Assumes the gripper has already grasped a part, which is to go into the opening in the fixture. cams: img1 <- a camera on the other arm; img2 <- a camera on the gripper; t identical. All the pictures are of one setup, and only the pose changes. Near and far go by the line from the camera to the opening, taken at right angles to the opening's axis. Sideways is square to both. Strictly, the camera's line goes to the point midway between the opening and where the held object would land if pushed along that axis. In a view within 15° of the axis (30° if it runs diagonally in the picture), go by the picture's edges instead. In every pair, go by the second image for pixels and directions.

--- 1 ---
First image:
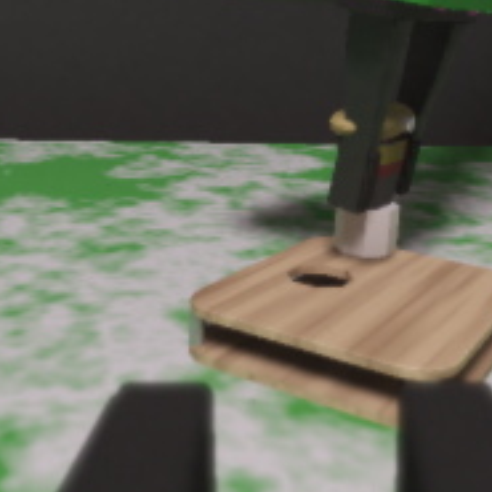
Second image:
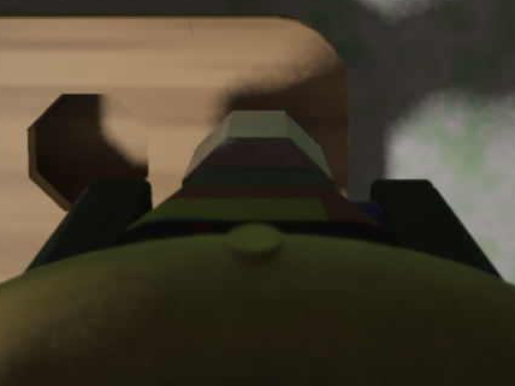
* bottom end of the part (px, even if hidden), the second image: (258, 169)

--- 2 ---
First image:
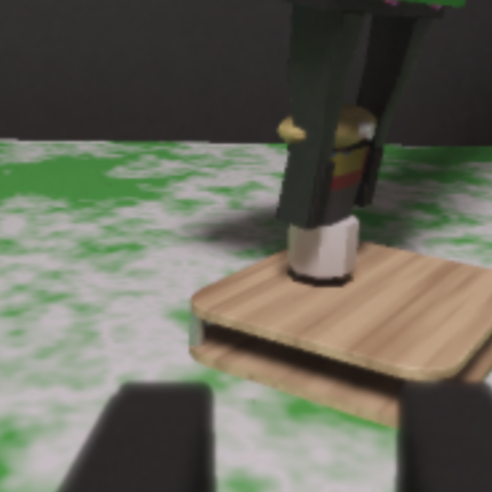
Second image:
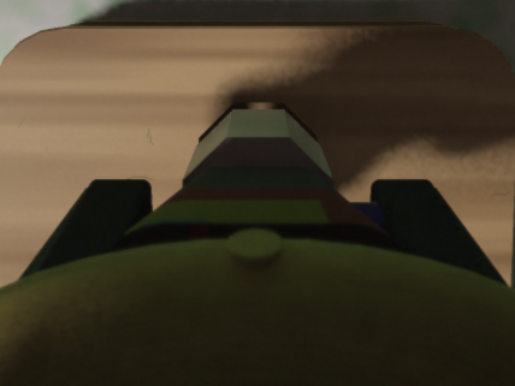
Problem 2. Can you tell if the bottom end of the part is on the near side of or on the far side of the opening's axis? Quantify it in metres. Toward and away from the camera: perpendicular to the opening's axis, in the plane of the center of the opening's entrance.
0.0000 m
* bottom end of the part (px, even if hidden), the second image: (258, 168)
